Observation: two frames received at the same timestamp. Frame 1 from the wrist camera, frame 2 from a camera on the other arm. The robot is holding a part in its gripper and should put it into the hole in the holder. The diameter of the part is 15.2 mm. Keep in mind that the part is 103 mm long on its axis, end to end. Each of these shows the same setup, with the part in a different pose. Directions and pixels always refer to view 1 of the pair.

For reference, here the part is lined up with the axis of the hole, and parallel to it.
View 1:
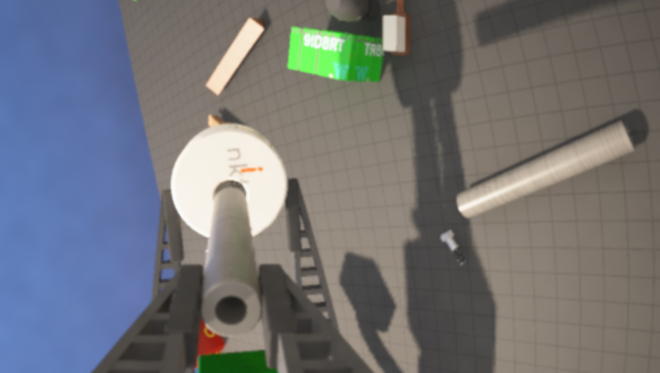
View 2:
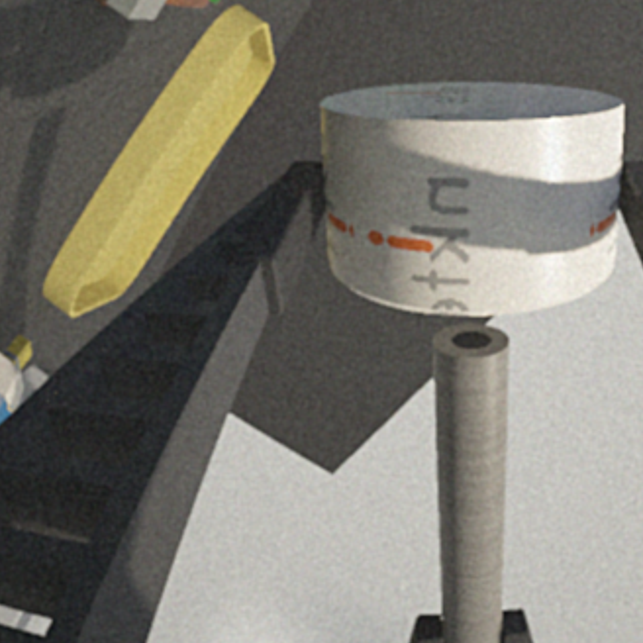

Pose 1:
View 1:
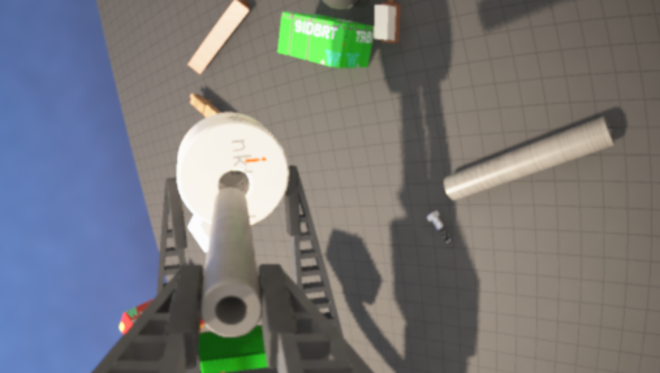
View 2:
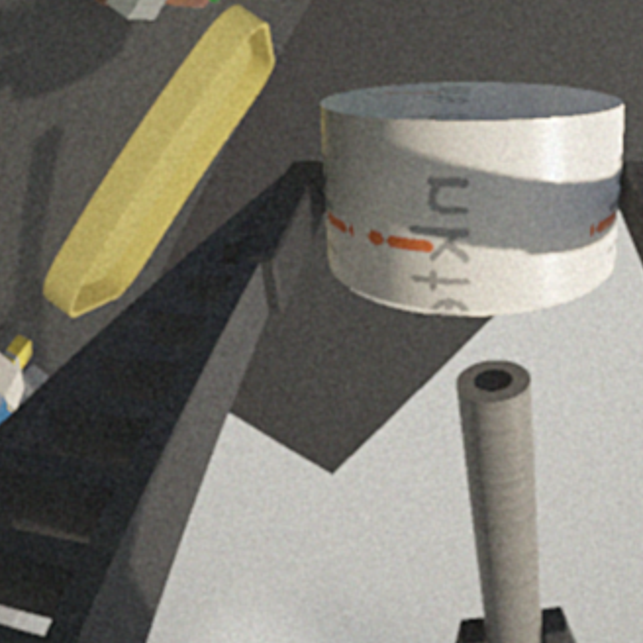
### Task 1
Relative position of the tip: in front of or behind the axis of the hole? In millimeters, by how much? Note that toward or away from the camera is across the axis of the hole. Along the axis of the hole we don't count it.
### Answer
Behind, 0.2 mm
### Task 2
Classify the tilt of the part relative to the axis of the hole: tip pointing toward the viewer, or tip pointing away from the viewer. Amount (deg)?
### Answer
Away, 5.8°
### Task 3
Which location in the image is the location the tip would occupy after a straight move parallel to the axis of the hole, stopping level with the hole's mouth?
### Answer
(226, 188)
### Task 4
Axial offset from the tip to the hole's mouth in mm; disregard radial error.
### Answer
23.8 mm

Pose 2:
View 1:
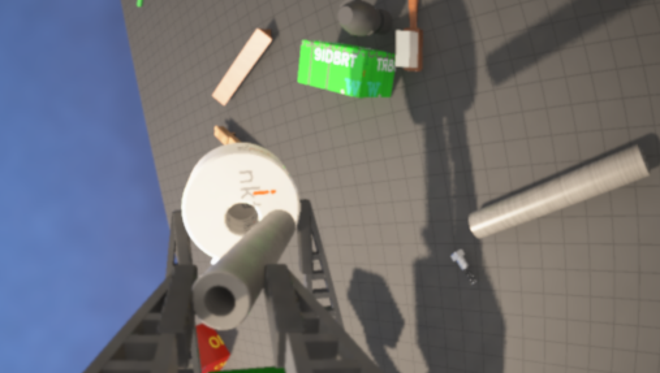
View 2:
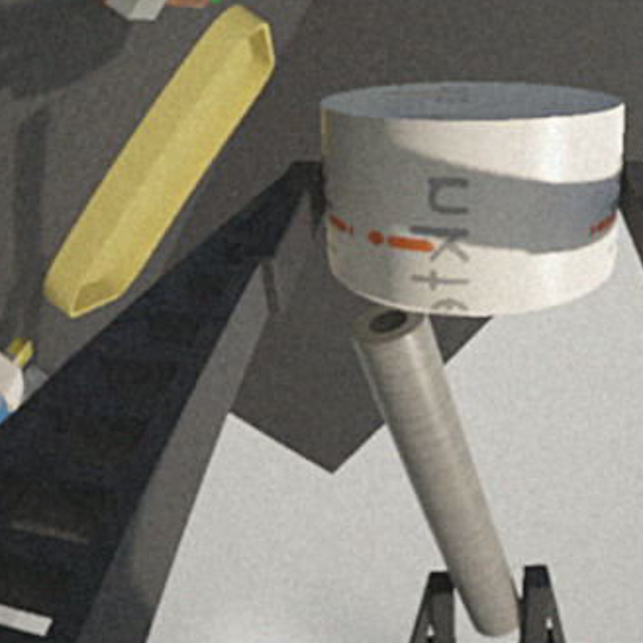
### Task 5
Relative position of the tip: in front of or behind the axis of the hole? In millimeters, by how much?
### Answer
Behind, 3.5 mm
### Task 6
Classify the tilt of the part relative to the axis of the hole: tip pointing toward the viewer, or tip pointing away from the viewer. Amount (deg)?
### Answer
Away, 9.4°
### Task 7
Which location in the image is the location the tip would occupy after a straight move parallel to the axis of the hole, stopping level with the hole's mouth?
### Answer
(276, 219)
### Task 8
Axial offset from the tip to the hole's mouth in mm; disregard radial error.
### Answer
10.7 mm

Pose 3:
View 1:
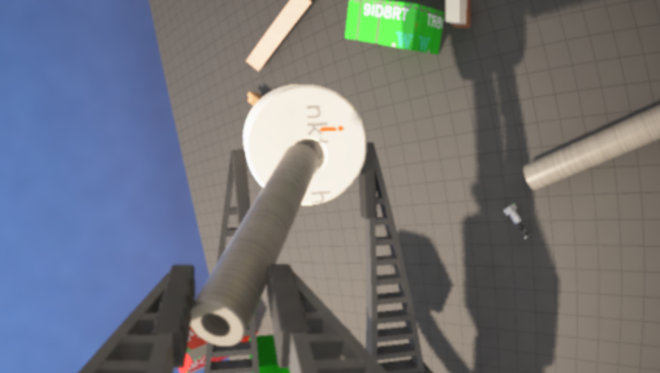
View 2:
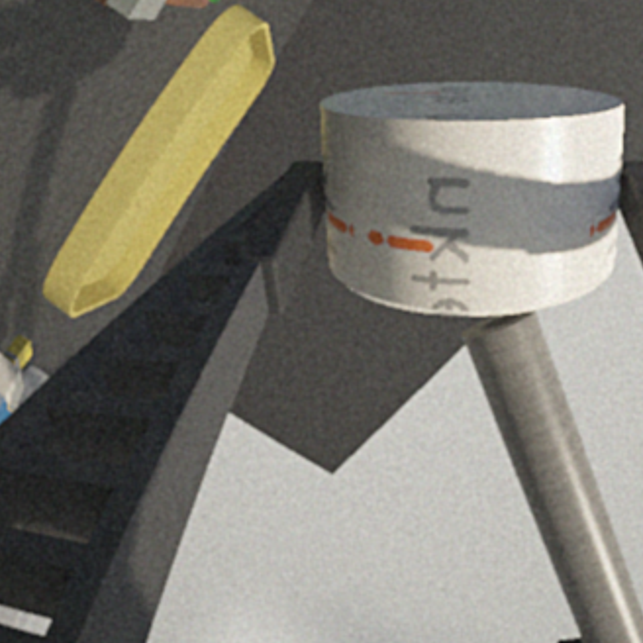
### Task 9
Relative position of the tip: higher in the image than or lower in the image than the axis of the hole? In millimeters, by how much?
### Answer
Lower, 0.2 mm
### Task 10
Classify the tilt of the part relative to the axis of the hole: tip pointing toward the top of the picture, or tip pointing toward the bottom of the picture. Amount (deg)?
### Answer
Up, 14.6°
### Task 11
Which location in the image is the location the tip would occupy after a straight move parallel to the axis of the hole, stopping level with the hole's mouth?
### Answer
(296, 156)
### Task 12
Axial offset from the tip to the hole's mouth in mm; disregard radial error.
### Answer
11.5 mm
